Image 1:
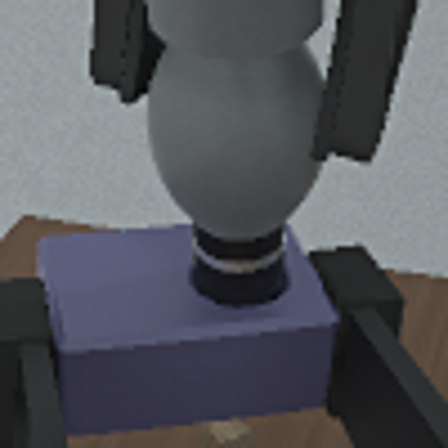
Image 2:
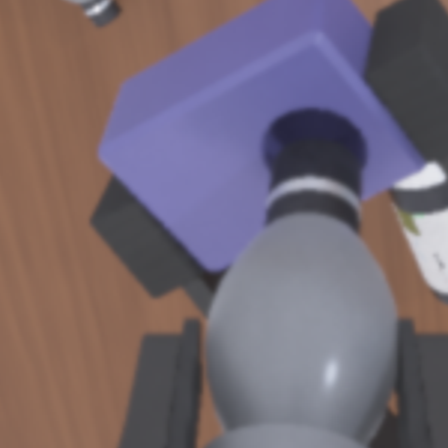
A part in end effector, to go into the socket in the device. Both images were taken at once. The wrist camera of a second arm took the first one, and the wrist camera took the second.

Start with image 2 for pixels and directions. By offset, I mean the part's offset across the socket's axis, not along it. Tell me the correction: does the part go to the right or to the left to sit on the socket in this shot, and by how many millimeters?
To the left, 0.7 millimeters
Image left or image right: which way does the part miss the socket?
Image right
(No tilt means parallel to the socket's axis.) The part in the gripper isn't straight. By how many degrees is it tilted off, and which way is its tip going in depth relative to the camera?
10°, tip toward the camera
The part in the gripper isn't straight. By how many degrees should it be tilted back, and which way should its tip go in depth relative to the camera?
10°, tip away from the camera
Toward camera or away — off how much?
1.9 mm away from the camera.
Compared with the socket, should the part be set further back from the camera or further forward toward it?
Further forward
